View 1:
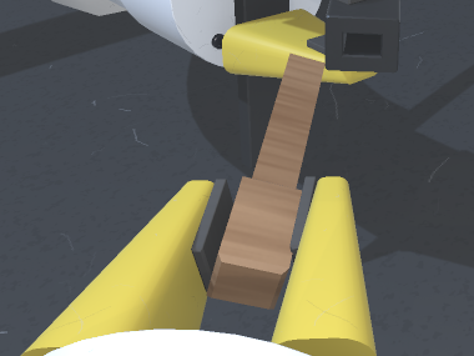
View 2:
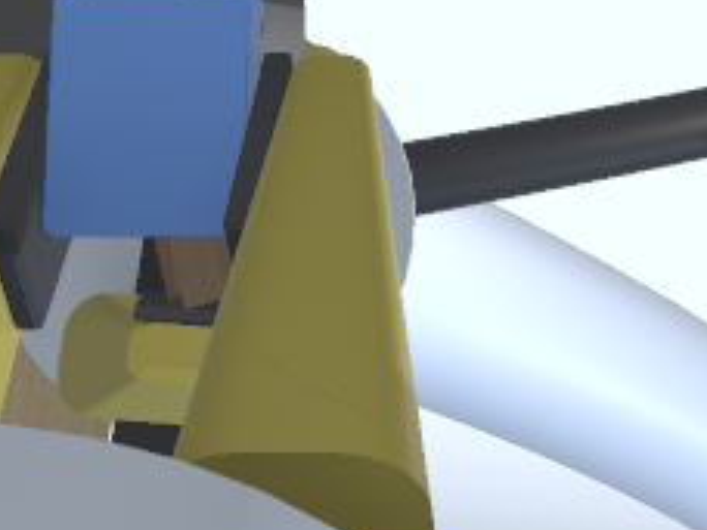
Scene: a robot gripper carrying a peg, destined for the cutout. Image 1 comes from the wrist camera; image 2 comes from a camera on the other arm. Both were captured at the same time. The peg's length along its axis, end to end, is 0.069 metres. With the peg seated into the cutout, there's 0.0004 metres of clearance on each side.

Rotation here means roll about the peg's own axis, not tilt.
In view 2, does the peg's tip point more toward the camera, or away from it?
toward

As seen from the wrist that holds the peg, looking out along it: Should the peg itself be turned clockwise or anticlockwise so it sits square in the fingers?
anticlockwise

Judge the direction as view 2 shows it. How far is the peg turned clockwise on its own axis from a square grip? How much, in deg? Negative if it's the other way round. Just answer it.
-22
